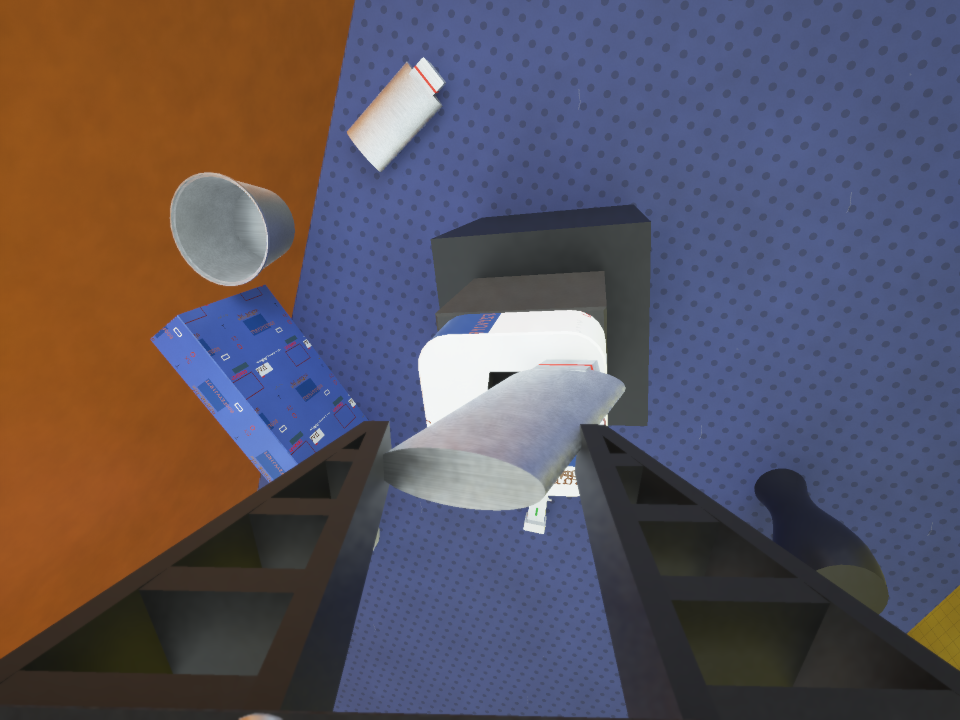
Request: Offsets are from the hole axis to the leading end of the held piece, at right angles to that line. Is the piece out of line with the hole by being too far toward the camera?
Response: Yes

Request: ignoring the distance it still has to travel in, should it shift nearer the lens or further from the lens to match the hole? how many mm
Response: further from the lens, 10 mm

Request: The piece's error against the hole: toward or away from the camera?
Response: Toward

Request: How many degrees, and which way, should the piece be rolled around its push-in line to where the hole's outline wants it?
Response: 3° clockwise.

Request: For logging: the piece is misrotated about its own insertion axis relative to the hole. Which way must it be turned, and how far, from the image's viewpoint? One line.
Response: clockwise 3 degrees

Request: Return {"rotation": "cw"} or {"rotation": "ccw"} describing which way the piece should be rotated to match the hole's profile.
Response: {"rotation": "cw"}

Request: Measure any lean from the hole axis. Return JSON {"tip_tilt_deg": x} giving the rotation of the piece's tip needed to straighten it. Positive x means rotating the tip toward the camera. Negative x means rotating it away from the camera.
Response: {"tip_tilt_deg": 3}

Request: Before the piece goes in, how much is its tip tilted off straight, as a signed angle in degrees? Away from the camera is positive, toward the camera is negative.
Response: +3°

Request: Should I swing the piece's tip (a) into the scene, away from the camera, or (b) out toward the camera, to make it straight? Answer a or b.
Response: b

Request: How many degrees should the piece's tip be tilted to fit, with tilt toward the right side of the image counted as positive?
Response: -16°

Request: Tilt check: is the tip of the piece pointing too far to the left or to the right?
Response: right

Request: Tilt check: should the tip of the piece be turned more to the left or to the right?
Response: left

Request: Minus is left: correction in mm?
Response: -15 mm

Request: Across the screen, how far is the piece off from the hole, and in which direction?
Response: 15 mm to the right
